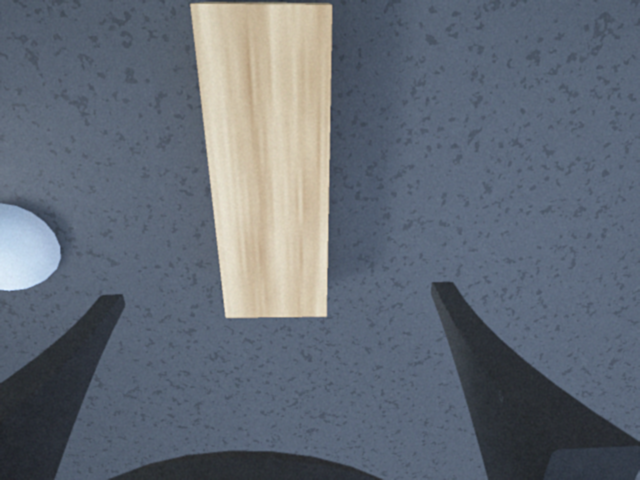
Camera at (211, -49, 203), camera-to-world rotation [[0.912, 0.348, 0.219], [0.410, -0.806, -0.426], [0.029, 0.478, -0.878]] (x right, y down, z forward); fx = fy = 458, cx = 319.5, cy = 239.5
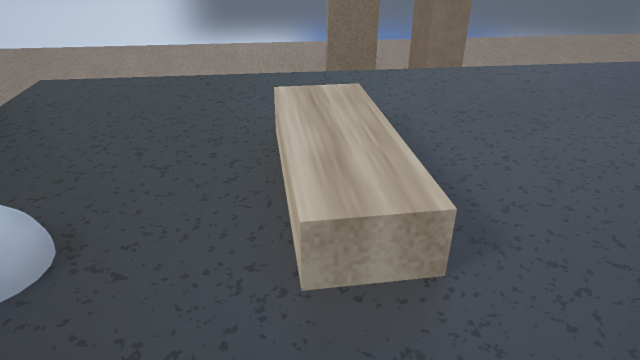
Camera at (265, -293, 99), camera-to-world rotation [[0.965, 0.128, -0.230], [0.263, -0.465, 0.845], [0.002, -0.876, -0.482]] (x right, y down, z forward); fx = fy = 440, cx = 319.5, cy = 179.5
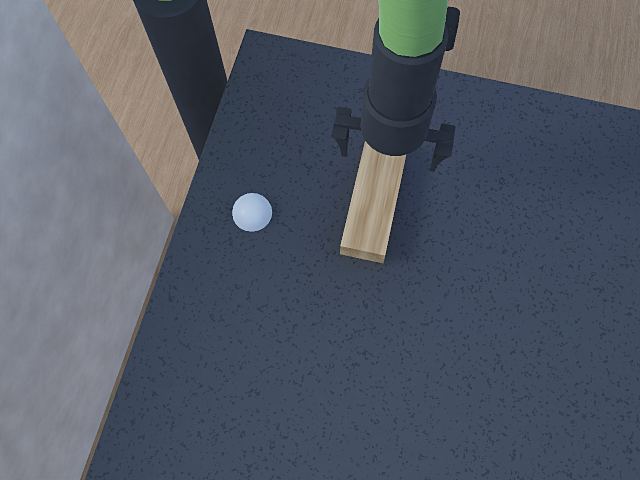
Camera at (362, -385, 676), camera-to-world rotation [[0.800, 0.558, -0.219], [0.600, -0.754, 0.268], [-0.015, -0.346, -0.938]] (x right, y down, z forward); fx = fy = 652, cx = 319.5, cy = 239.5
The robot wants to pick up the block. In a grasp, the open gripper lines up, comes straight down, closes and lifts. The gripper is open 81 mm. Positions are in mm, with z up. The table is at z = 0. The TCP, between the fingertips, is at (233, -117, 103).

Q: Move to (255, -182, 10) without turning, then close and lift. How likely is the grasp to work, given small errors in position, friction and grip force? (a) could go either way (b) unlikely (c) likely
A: a

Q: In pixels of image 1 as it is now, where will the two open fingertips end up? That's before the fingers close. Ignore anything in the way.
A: (202, 301) and (360, 295)

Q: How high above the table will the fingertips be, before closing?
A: 10 mm

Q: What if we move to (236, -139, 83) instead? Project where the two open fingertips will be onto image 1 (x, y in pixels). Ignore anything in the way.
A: (141, 317) and (389, 308)

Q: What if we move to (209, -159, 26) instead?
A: (110, 250) and (294, 243)

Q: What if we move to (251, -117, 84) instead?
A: (207, 280) and (467, 271)

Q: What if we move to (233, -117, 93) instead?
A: (137, 277) and (422, 266)
